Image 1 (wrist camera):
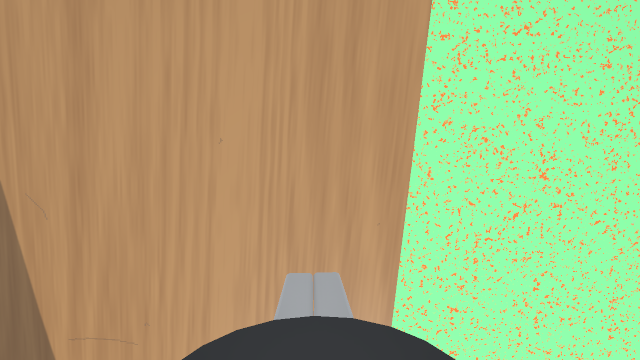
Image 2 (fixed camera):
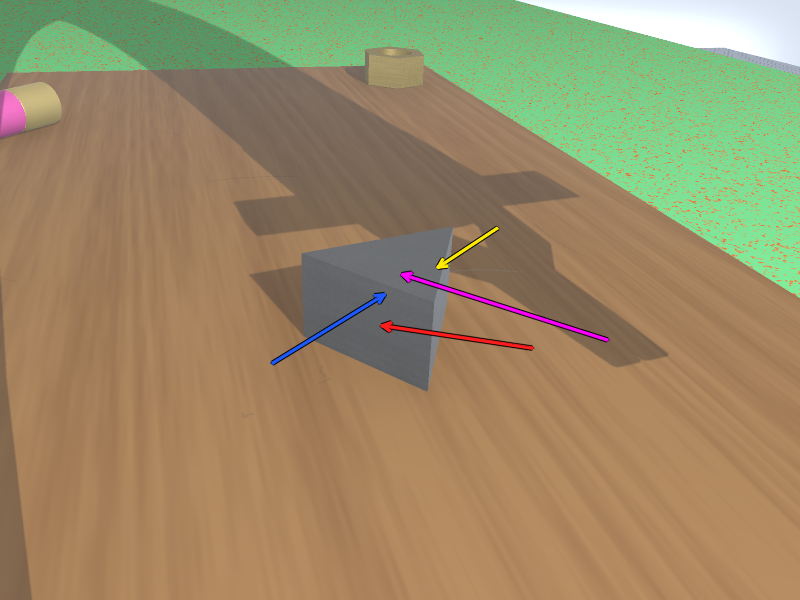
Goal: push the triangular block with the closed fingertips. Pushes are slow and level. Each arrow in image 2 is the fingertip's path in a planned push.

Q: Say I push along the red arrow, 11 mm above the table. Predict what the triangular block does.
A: It slides, and turns clockwise by about 60° (seen from above).
